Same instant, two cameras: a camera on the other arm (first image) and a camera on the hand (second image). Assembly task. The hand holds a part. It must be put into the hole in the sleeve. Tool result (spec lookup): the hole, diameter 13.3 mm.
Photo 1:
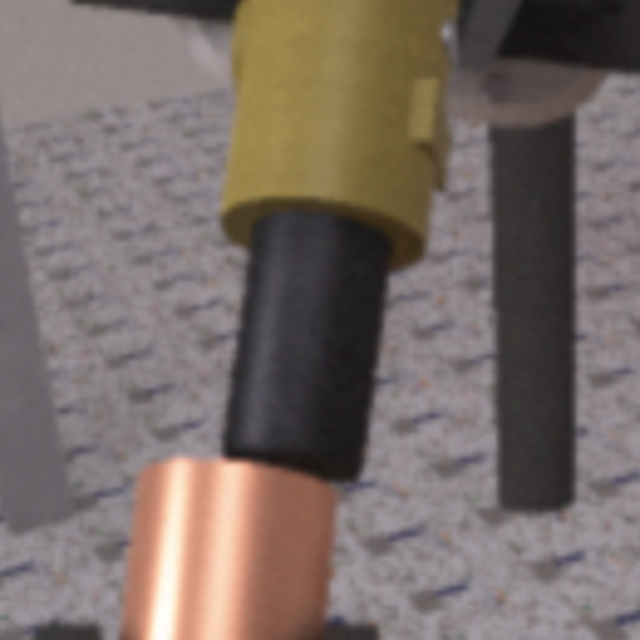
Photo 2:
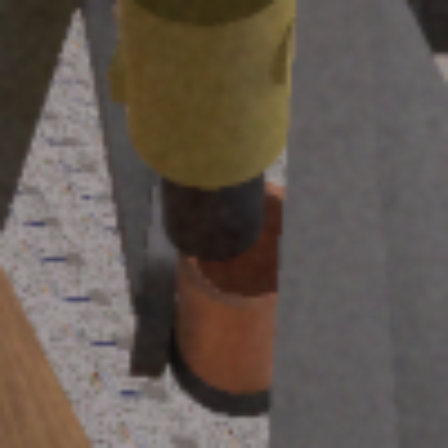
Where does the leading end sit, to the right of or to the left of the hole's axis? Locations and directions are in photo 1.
right
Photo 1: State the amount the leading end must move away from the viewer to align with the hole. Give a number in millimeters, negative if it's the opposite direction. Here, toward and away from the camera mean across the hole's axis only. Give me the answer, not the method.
2
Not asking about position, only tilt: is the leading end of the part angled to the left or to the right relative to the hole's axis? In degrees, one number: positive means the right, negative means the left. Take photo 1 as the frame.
-2
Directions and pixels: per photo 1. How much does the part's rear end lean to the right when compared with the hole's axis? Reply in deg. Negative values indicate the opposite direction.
2
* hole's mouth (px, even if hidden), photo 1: (238, 487)
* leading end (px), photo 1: (291, 468)
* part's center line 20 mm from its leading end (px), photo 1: (323, 234)
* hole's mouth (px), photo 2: (249, 242)
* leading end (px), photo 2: (214, 217)
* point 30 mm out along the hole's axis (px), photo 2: (259, 88)
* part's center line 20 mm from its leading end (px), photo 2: (210, 114)
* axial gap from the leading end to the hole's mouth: 2 mm
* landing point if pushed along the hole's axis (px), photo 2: (213, 224)
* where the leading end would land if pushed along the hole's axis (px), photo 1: (289, 486)
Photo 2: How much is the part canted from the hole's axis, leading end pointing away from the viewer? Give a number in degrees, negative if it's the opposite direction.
-1
